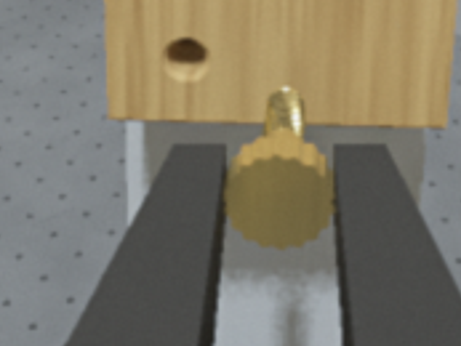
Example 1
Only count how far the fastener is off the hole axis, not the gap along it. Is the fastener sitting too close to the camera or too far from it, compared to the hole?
Too far
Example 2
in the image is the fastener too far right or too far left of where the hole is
too far right
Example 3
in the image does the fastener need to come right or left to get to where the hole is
left
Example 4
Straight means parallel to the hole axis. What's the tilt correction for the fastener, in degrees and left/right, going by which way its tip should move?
2° left
